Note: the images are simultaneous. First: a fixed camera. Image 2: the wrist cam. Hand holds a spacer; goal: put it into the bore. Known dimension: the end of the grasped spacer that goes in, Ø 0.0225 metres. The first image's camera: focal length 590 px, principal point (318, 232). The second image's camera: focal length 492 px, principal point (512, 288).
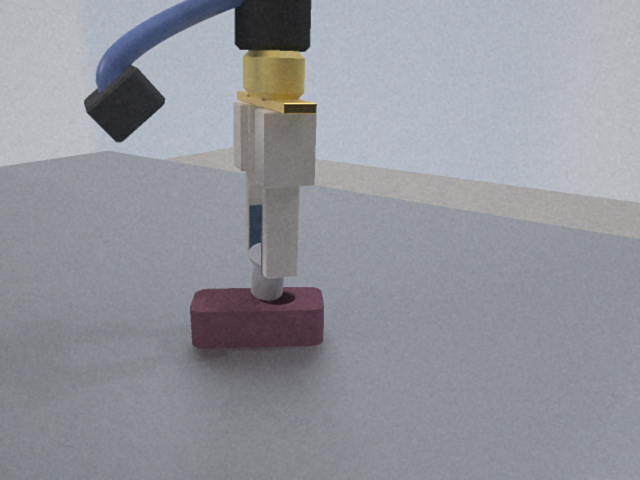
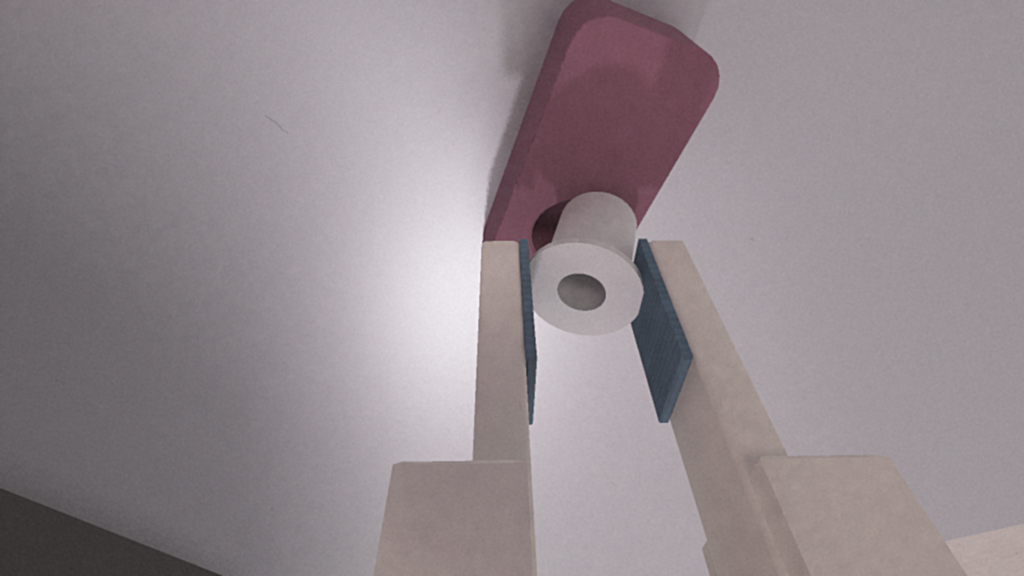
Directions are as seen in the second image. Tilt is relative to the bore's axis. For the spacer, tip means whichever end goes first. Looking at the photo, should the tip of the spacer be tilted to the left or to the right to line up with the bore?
To the left.
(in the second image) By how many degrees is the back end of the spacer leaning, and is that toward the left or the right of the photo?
16.2°, toward the left.
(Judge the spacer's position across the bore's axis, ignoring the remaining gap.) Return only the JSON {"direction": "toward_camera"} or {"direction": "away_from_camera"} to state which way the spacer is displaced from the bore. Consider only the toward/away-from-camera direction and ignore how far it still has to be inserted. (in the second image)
{"direction": "toward_camera"}
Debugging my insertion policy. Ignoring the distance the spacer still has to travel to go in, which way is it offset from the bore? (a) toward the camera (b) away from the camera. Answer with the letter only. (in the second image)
a
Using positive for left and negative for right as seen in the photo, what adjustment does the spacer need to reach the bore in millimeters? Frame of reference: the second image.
+8.8 mm
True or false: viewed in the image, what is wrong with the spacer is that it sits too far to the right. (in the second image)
True
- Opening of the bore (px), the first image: (278, 297)
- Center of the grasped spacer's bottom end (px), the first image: (266, 290)
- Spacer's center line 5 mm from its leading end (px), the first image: (267, 284)
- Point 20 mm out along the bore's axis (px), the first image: (277, 270)
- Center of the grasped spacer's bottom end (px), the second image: (597, 225)
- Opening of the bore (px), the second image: (570, 236)
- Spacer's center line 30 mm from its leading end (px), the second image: (582, 289)
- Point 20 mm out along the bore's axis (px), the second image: (578, 276)
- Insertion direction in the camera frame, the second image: [-0.02, -0.63, 0.77]
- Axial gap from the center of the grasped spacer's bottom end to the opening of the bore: 3.3 mm
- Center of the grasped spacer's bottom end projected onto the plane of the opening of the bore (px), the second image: (596, 219)
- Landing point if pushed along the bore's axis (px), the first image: (266, 294)
